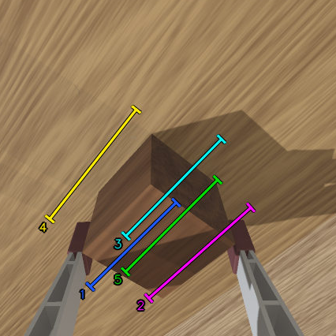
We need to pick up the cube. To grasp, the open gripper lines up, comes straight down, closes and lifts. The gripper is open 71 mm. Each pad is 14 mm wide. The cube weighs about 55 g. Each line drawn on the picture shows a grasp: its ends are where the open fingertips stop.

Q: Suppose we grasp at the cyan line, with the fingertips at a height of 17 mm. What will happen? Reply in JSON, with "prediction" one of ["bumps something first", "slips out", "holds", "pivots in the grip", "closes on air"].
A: {"prediction": "holds"}
